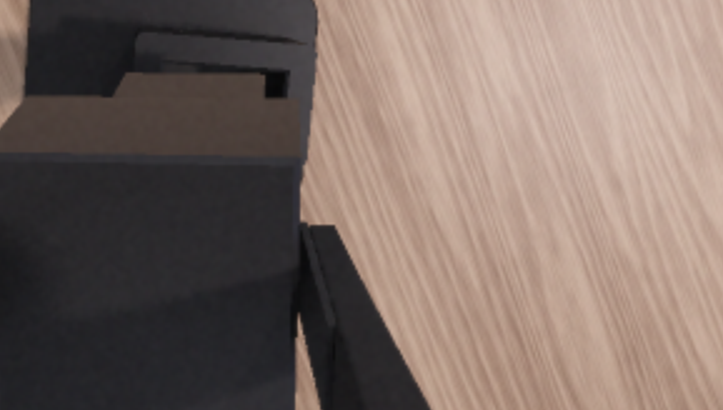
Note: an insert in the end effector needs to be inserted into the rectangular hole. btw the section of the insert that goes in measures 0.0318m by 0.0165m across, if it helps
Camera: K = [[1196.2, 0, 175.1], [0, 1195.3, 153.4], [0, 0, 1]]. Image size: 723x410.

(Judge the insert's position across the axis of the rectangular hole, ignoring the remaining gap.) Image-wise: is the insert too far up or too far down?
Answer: Too far up
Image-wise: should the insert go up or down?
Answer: Down
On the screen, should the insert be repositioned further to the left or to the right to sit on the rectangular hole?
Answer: It should be repositioned further to the right.
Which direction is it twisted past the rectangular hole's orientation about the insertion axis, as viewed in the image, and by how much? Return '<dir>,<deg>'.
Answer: counterclockwise,5.0
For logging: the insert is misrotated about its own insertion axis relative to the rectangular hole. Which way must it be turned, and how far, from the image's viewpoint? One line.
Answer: clockwise 5.0 degrees
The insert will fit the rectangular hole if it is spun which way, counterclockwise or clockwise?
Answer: clockwise
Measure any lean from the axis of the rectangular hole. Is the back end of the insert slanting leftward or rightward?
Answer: It slants leftward.
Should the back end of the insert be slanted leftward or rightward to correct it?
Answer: It should be slanted rightward.
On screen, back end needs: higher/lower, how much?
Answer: Higher, 9.0°
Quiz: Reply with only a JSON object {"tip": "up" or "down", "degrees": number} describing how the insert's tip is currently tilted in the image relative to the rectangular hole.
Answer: {"tip": "up", "degrees": 9.0}
